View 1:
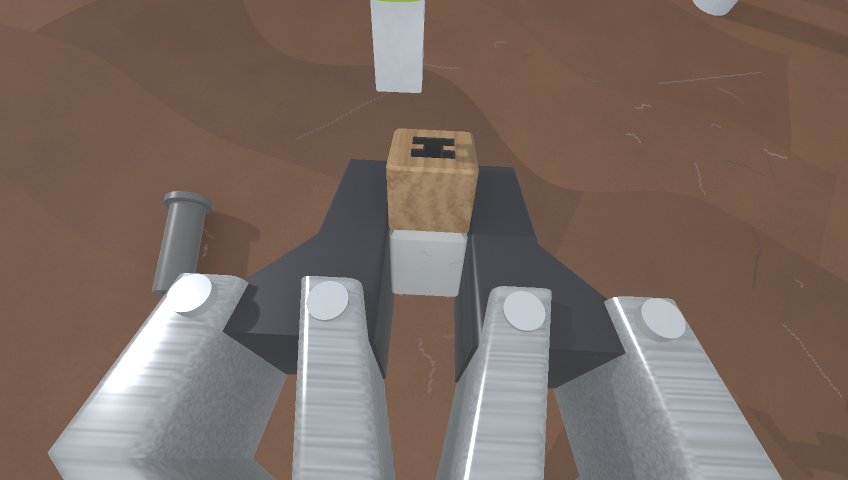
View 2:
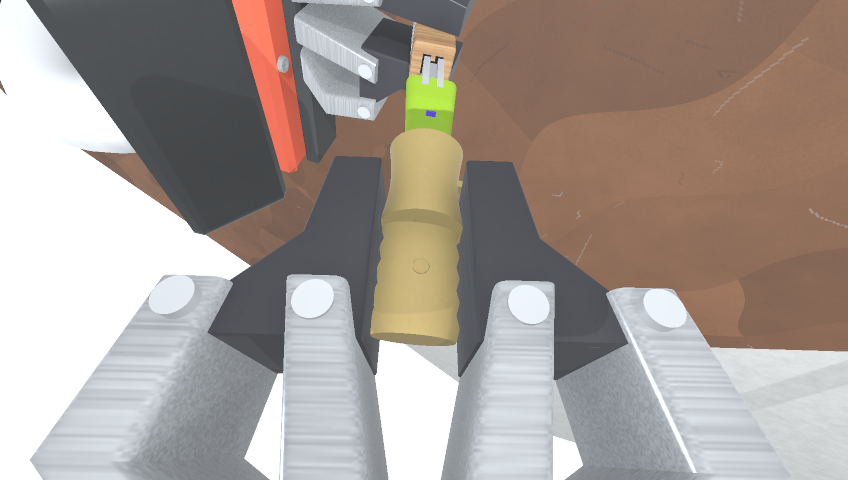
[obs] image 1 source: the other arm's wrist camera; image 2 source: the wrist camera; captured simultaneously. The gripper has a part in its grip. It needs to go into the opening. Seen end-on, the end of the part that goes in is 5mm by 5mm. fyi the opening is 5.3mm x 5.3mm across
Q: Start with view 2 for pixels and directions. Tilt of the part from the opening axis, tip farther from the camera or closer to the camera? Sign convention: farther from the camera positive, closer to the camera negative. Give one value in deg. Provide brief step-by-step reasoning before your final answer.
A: If it were straight, the part would be seen about 30° from end-on
It's seen about 30° from end-on
Its tail end leans 30 - 30 = 0°
So: 0

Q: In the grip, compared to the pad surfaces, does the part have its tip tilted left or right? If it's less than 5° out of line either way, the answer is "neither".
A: neither

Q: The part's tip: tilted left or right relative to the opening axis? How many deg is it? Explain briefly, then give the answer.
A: Tip at [432, 66]
50 mm back along its center line: [421, 229]
If it were straight, that would be at [431, 231]
The difference has a component of 10.4 px left
At about 5.85 px/mm, that's 10.4 / 5.85 = 1.8 mm
Its tail end leans asin(1.8 / 50) = 2° that way, so its tip points right
So: 2° right

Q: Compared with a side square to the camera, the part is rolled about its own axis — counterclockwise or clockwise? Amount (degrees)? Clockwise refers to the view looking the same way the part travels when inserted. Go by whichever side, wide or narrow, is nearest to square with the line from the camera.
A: 6° clockwise

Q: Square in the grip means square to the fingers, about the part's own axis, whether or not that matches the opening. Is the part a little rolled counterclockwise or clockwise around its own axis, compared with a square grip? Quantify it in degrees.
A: 7° clockwise

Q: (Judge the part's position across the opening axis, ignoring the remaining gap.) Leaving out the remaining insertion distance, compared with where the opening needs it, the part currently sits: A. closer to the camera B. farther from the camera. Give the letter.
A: A

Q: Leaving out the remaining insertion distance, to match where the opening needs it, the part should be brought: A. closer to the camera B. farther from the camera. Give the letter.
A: B

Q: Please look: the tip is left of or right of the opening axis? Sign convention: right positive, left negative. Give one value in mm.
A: 0.3
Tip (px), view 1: [400, 84]
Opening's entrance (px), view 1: [433, 147]
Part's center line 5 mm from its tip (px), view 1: [399, 34]
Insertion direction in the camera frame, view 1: [-0.04, 0.74, 0.67]
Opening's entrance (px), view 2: [431, 65]
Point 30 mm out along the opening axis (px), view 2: [430, 140]
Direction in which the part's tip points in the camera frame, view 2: [0.05, -0.84, 0.55]
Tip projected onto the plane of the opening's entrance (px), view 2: [432, 50]
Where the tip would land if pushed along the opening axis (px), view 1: [401, 147]

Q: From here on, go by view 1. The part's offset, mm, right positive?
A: -4.2 mm

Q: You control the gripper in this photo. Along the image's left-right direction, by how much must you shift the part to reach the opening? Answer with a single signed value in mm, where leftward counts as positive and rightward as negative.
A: -4.2 mm
